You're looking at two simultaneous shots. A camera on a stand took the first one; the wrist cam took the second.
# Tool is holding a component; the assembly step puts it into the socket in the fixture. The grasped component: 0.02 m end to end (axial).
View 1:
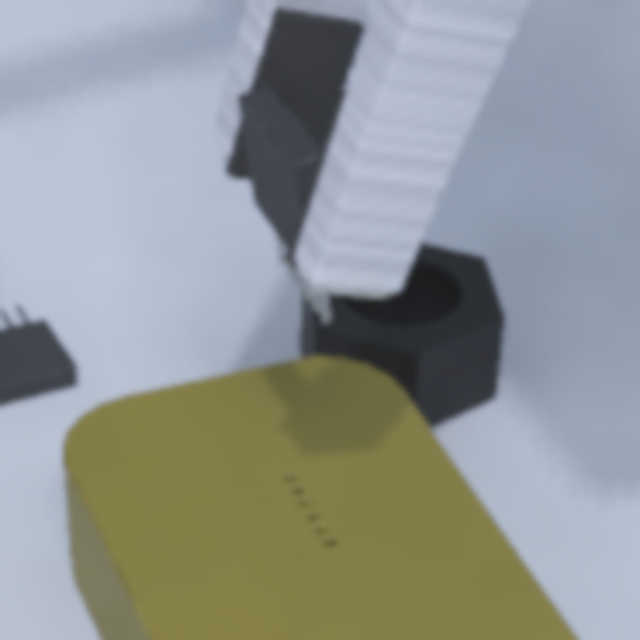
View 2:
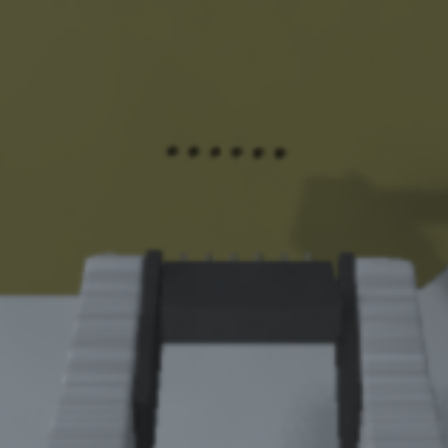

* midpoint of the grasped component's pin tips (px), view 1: (304, 290)
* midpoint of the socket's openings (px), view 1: (309, 509)
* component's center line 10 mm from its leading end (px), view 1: (292, 208)
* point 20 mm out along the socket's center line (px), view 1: (313, 364)
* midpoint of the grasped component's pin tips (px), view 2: (246, 256)
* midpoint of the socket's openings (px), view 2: (226, 152)
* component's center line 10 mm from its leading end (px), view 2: (248, 289)
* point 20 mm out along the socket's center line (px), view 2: (222, 225)
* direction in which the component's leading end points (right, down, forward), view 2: [-0.06, -0.23, 0.97]
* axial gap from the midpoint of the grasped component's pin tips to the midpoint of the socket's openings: 27.8 mm
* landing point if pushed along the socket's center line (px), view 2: (248, 151)
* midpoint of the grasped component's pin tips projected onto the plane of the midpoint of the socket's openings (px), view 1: (299, 496)
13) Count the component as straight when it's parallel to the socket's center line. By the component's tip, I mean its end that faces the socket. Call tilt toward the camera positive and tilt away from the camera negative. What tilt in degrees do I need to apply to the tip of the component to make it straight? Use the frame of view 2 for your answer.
+8.2°
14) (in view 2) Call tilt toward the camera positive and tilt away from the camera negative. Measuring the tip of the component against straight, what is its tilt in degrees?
-8.2°
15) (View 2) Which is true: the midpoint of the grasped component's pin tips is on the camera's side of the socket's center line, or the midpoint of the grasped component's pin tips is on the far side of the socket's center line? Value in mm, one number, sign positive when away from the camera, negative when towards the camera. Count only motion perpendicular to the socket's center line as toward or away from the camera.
-0.3
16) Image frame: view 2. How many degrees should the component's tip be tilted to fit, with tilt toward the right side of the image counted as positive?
1.7°
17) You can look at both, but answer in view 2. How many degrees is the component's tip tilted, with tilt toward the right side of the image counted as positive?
-1.7°
